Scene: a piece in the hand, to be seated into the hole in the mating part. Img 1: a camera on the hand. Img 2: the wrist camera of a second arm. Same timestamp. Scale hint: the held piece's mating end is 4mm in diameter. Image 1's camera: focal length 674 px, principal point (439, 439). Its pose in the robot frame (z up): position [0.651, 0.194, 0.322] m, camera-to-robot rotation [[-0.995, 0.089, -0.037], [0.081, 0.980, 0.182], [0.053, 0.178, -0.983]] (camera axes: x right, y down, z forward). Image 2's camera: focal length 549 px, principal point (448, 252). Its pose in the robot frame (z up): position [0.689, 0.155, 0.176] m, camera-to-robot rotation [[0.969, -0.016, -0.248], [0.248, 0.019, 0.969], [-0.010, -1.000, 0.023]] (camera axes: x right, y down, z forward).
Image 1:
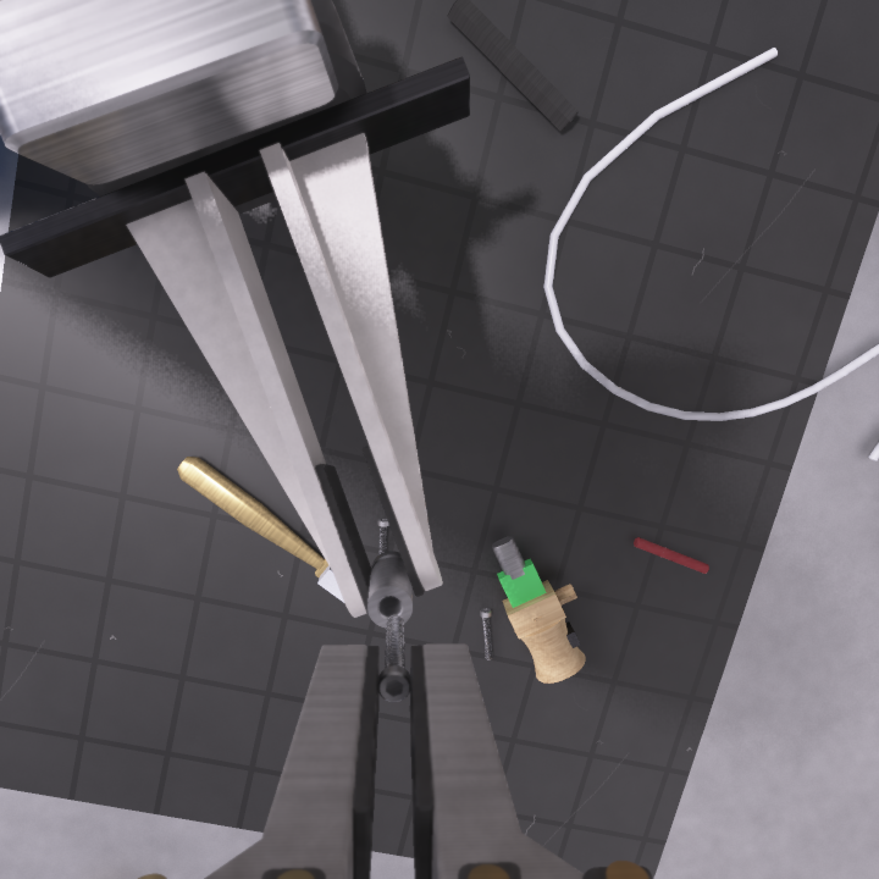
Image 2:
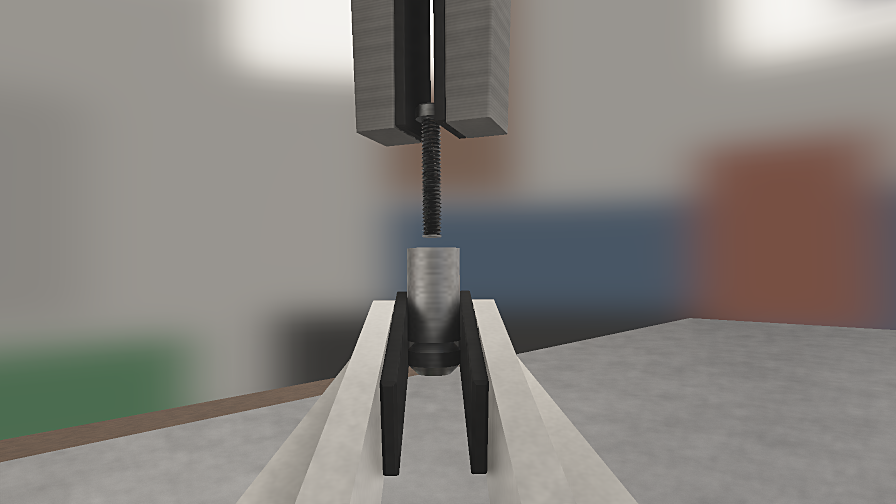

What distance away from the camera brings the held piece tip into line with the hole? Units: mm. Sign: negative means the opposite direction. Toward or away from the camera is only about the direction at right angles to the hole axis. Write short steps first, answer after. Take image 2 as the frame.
Image 2: tip at (432, 237), hole at (433, 248)
Image 1: tip at (395, 622), hole at (390, 607)
Let g be the gap along the axis, d the offset away from image 2's camera, and s the offset to the right in image 2
s ≈ -0.2 mm
In image 2 it looks 2.3 mm out along the axis: 1.0 g - 0.05 d = 2.3
In image 1 it looks 3.2 mm out along the axis: 0.43 g + 0.83 d + 0.35 s = 3.2
Solving: g = 2.4 mm, d = 2.7 mm
So: -2.7
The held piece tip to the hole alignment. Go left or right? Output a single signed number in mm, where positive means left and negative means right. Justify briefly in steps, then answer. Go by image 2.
Tip at (432, 237), hole at (433, 248)
Gap along the axis ≈ 2.4 mm
Pushed straight in, it lands at (432, 249)
Its miss has a component of 1.1 px left
Scale that way ≈ 5.08 px/mm
Offset = 1.1 / 5.08 = 0.2 mm
So: -0.2
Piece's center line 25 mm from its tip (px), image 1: (394, 684)
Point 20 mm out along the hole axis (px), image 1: (388, 652)
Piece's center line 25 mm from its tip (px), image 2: (430, 113)
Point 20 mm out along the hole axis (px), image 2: (432, 146)
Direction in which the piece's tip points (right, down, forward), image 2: [0.01, 1.00, -0.04]
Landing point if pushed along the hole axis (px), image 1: (395, 617)
